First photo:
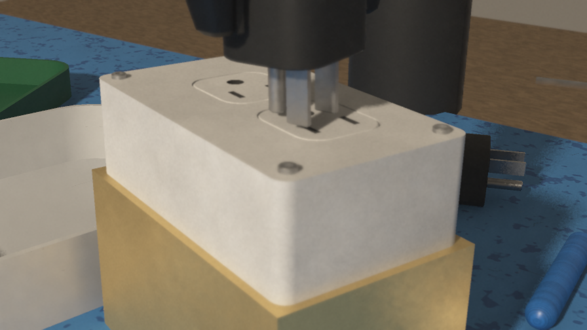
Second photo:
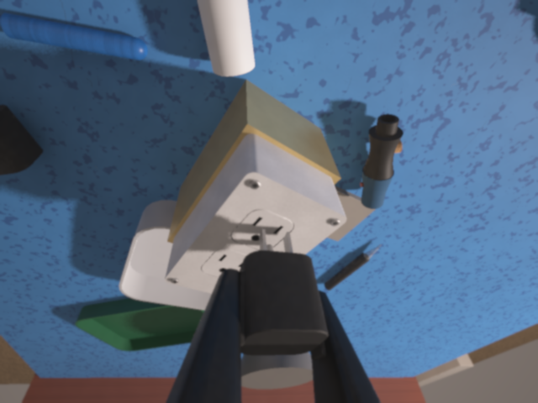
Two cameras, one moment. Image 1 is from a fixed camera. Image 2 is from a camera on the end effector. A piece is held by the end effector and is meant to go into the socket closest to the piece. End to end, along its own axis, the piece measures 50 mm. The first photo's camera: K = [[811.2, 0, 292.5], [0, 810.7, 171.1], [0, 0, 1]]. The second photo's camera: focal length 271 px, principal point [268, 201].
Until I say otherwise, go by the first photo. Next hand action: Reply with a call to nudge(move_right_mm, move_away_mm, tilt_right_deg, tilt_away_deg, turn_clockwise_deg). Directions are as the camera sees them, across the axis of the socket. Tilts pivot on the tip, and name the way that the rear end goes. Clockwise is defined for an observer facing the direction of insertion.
nudge(5.6, 3.0, 2, 0, 20)
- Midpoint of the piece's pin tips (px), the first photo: [296, 114]
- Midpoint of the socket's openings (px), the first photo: [318, 119]
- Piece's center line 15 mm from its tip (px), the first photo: [295, 57]
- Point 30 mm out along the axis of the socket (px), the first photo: [321, 4]
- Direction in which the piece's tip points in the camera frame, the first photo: [0.01, 0.93, 0.38]
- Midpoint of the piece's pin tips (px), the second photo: [271, 239]
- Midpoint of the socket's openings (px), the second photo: [262, 231]
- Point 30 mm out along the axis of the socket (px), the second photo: [266, 285]
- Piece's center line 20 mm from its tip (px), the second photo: [275, 274]
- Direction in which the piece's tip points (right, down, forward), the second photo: [-0.08, -0.71, 0.69]
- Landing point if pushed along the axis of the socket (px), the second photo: [271, 236]
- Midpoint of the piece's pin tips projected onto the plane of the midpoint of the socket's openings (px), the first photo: [296, 122]

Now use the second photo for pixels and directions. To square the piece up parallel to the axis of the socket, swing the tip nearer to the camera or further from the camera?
Further

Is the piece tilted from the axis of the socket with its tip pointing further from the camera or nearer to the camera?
Nearer
